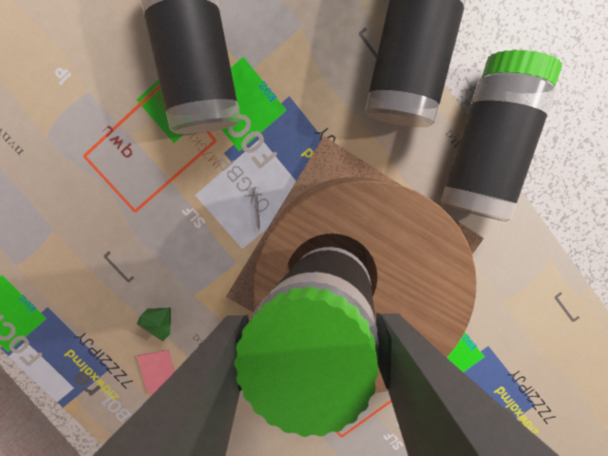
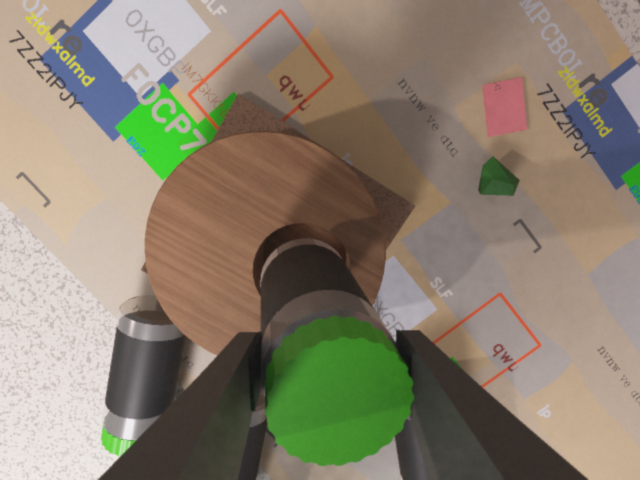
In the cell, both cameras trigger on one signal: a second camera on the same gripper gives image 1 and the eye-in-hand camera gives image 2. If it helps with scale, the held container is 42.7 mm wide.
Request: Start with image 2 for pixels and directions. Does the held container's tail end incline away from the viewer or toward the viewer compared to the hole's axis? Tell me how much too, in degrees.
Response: away, 4°
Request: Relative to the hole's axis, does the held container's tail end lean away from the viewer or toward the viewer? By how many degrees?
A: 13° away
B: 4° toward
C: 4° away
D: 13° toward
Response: C
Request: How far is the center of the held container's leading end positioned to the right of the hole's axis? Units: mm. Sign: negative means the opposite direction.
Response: 1.6
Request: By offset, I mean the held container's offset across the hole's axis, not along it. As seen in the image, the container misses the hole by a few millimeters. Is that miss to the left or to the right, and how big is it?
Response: To the right, 1.6 mm
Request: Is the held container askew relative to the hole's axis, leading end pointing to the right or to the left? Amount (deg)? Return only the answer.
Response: left, 9°
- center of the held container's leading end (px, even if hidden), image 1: (329, 286)
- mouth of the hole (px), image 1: (331, 278)
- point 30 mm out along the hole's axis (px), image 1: (335, 298)
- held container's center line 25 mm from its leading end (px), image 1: (325, 299)
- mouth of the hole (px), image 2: (301, 271)
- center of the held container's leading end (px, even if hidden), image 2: (304, 278)
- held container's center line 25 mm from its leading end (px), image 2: (310, 299)
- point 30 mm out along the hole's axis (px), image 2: (298, 289)
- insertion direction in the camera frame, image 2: [0.00, -0.18, 0.98]
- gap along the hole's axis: 13.0 mm
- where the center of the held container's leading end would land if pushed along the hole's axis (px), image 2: (305, 271)
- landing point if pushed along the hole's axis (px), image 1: (328, 278)
